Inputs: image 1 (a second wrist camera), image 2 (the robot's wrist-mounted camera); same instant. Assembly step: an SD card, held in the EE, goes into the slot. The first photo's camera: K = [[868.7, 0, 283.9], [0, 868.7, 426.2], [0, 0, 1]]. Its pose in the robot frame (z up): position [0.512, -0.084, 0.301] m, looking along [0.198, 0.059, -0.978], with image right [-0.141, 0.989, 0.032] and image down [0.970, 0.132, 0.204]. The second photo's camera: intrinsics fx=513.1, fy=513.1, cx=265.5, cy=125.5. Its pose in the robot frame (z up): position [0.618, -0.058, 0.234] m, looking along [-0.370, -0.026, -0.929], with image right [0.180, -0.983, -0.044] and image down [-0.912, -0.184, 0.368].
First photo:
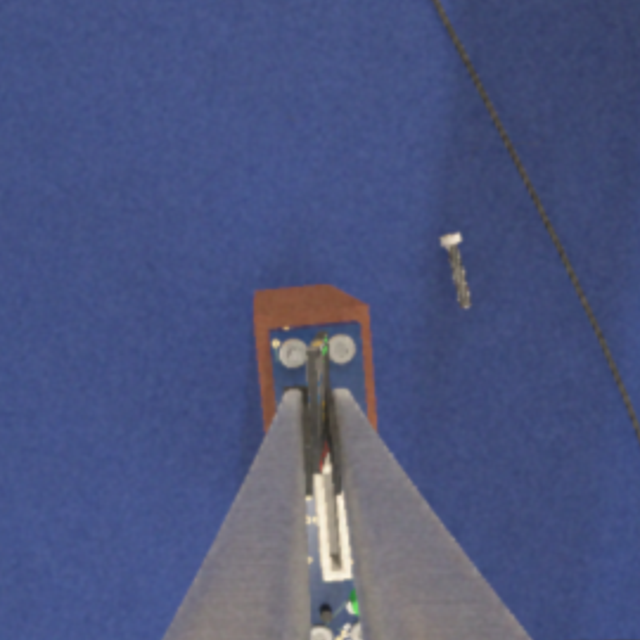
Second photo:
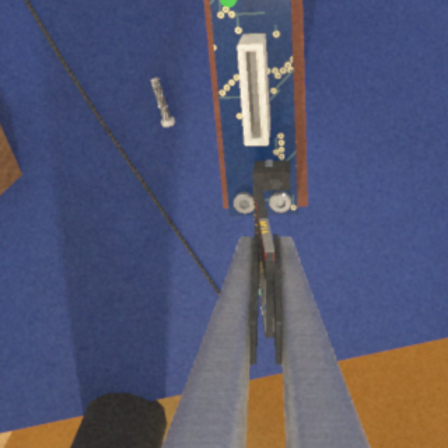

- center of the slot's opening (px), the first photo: (333, 523)
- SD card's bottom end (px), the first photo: (325, 384)
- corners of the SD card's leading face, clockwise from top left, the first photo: (319, 330), (328, 330), (331, 436), (322, 436)
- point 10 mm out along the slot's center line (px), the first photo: (336, 537)
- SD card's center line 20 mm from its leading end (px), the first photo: (318, 401)
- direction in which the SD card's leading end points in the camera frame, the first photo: [0.11, -0.22, 0.97]
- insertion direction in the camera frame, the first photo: [-0.03, -0.20, 0.98]
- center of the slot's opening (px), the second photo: (253, 96)
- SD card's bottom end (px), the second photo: (257, 220)
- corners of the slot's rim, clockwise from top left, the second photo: (245, 52), (255, 51), (261, 139), (251, 139)
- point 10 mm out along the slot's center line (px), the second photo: (250, 109)
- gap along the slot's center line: 6.4 mm
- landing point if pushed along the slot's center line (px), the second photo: (258, 209)
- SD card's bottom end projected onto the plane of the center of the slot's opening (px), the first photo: (323, 379)
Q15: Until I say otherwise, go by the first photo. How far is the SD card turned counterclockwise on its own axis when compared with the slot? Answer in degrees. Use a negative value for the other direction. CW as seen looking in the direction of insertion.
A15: -3
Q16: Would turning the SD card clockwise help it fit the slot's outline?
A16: No.
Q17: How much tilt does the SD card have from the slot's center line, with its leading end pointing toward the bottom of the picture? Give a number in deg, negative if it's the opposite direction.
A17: -1
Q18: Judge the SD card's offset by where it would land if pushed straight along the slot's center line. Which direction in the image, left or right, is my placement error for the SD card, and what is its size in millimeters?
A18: Left, 2.7 mm
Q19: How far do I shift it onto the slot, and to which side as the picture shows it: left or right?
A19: 2.7 mm to the right
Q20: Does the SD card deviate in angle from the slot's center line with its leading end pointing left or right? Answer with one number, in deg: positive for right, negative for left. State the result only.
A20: 8
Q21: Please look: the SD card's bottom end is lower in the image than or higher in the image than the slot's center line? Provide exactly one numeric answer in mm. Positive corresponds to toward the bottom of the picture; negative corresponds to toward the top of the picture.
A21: -34.5
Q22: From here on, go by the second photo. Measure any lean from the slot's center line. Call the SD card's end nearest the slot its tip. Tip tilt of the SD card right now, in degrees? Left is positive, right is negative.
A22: +8°
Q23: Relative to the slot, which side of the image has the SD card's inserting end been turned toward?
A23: Left
